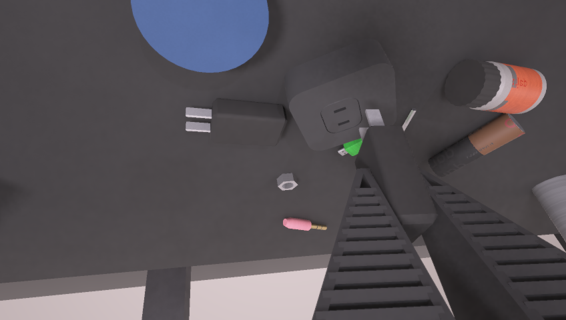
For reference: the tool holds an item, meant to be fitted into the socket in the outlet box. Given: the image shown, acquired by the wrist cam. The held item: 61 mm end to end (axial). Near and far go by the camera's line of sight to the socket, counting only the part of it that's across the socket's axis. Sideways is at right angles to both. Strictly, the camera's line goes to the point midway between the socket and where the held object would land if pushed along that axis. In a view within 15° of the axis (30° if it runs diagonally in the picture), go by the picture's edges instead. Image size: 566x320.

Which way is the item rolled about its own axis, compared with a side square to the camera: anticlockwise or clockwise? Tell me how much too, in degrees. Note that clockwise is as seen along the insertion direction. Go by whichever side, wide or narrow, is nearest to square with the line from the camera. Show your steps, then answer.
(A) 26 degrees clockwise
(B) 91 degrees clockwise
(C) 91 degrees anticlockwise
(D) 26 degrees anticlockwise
Across its leading end, its midline runs from (362, 119) to (374, 119)
Square to the camera, that would run from (361, 121) to (374, 117)
So it's rolled about 26° clockwise
So: A

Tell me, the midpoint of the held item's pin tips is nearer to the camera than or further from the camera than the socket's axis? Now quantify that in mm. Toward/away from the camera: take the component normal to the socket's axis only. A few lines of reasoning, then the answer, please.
Leading end at (368, 119), socket at (341, 116)
Gap along the axis ≈ 22.0 mm
Pushed straight in, it lands at (355, 89)
Its miss has a component of 20.2 px nearer to the camera
Scale that way ≈ 1.15 px/mm
Offset = 20.2 / 1.15 = 17.6 mm
So: 17.6 mm nearer

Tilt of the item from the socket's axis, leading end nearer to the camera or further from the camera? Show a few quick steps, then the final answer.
Leading end at (368, 119)
50 mm back along its center line: (397, 210)
If it were straight, that would be at (406, 211)
The difference has a component of 3.2 px nearer to the camera
At about 0.84 px/mm, that's 3.2 / 0.84 = 3.8 mm
Its back end leans asin(3.8 / 50) = 4° that way, so its leading end points further from the camera
So: Further

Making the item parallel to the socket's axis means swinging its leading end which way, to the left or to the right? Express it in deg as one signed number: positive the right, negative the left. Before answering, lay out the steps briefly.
Leading end at (368, 119)
50 mm back along its center line: (397, 210)
If it were straight, that would be at (406, 211)
The difference has a component of 8.3 px to the left
At about 2.65 px/mm, that's 8.3 / 2.65 = 3.1 mm
Its back end leans asin(3.1 / 50) = 4° that way, so its leading end points to the right
So: -4

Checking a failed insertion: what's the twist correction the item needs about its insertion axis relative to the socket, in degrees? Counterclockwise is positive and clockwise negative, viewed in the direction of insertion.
22°

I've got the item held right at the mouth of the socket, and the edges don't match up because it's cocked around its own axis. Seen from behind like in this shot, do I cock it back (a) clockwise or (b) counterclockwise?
b

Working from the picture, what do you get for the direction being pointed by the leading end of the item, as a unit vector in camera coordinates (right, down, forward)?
[-0.05, -0.80, 0.60]

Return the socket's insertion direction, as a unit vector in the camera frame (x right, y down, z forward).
[-0.14, -0.82, 0.56]
